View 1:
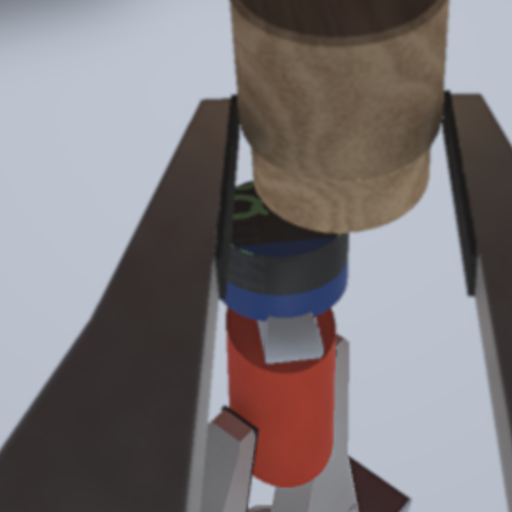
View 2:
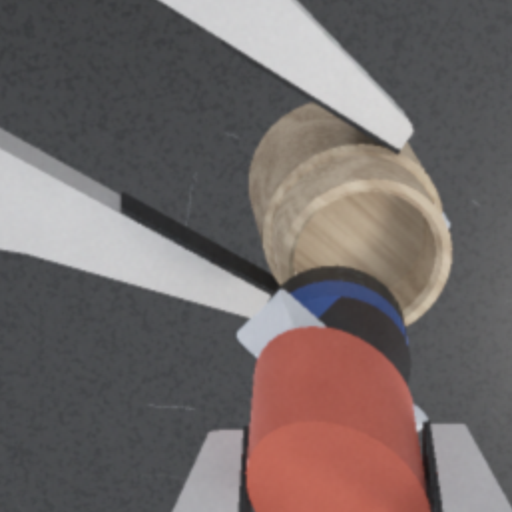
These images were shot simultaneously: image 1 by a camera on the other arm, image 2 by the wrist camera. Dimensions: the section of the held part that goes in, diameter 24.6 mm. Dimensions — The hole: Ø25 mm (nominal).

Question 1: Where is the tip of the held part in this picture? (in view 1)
(279,214)
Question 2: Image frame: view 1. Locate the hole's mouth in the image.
(340,169)
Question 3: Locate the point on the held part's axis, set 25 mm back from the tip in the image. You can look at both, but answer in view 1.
(280,323)
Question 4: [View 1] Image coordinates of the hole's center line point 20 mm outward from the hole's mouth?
(341,250)
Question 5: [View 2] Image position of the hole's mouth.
(366,262)
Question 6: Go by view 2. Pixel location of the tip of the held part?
(332,330)
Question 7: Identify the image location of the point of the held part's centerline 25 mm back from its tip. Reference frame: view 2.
(335,400)
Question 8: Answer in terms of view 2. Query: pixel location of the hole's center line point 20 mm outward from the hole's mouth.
(389,315)
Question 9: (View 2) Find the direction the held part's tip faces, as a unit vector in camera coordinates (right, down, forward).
[0.01, -0.46, 0.89]
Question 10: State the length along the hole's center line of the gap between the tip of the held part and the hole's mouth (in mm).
9 mm
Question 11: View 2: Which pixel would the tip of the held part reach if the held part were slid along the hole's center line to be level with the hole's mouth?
(323,306)
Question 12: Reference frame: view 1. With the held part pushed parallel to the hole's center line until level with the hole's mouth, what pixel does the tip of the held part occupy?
(277,176)
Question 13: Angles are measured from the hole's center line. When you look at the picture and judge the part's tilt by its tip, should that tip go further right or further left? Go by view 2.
The tip should go further left.
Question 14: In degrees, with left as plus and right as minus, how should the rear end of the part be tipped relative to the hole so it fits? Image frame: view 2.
-7°
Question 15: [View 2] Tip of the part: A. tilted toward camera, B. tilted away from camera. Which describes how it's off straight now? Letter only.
B
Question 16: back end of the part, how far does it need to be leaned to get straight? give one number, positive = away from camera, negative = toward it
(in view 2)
+6°
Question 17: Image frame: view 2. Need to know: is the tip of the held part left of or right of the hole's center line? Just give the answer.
Left
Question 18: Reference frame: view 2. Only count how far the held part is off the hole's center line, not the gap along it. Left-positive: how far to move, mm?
-10 mm
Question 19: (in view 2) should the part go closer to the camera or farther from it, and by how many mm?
closer to the camera, 5 mm
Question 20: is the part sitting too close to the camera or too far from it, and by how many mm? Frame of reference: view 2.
too far from the camera, 5 mm
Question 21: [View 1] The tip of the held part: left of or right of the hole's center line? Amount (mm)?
Left, 11 mm
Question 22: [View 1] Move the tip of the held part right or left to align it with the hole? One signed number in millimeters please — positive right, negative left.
+11
